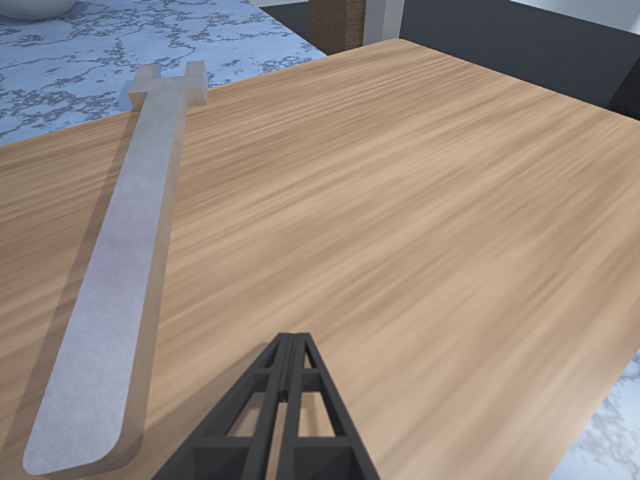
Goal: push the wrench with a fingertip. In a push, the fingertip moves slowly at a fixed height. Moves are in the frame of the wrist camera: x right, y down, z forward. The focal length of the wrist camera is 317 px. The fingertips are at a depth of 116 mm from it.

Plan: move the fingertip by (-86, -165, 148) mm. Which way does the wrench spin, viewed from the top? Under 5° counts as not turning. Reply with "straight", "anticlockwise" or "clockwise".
straight

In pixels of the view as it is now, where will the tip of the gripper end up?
(205, 85)

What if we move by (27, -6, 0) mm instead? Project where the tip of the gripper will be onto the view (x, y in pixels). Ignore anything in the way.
(368, 320)
